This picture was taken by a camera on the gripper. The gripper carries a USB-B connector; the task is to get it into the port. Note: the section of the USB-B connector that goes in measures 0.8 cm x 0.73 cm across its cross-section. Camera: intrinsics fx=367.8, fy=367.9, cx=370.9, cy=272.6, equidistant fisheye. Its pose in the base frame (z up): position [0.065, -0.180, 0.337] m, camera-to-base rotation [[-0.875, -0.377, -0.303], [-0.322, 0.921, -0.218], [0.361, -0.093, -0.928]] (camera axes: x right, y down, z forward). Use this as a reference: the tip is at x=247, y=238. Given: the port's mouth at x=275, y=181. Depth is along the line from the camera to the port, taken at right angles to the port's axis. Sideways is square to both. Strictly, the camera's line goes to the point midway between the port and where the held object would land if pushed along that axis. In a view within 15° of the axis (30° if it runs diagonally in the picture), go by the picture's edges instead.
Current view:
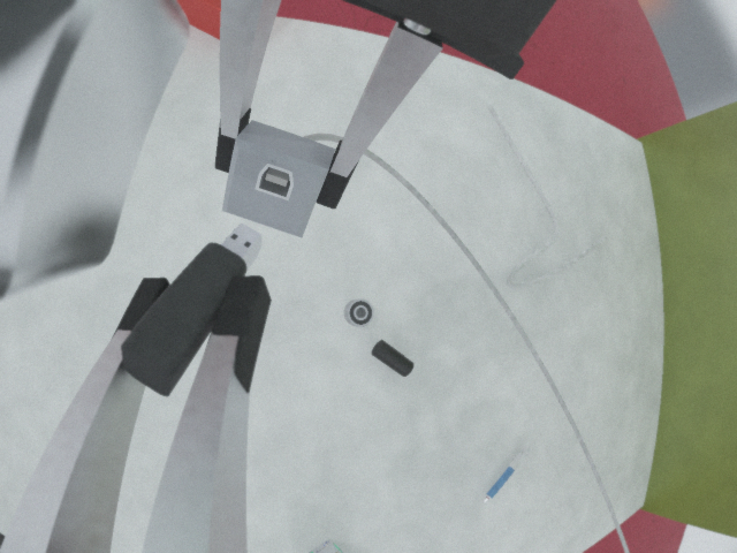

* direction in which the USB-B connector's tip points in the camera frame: [0.19, -0.59, 0.78]
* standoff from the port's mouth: 23 mm
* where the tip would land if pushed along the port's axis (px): x=272, y=188
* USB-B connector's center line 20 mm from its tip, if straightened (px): x=220, y=300
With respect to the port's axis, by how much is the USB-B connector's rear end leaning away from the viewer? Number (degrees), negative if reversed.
-2
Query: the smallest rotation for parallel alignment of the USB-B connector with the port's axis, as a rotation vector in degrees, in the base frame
[-2, -6, 9]
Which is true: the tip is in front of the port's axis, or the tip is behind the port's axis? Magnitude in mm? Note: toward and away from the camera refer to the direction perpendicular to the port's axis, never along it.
3 mm behind
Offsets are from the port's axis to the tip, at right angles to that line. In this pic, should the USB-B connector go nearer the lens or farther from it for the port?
Nearer
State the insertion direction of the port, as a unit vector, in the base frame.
[0.00, -0.81, -0.58]
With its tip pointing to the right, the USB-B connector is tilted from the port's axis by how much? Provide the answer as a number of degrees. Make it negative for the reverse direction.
11
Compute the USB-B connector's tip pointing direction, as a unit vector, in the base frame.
[-0.18, -0.78, -0.60]
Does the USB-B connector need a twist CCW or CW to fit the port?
It needs a 6° twist CCW.
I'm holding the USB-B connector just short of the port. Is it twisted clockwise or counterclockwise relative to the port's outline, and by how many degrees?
Clockwise, 6 degrees.
